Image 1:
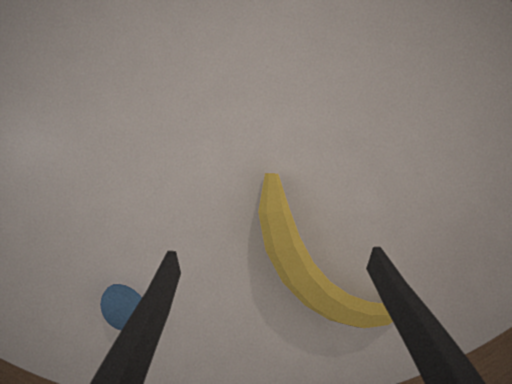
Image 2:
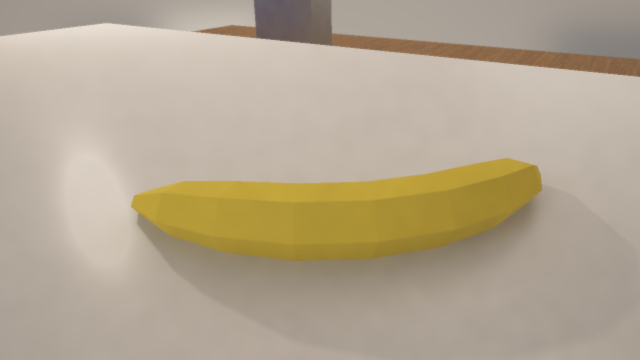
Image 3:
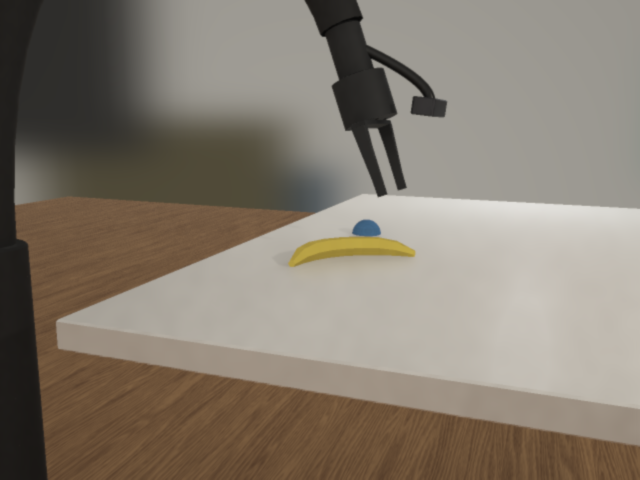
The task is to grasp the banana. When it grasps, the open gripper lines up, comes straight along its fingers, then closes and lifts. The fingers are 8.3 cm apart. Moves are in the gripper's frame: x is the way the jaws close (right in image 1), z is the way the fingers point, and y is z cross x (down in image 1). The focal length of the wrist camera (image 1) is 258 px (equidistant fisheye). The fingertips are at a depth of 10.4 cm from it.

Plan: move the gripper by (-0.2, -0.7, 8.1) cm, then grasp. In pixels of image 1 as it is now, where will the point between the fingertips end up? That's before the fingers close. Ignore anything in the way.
(264, 173)

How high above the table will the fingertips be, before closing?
1.2 cm

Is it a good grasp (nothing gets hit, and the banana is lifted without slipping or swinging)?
No
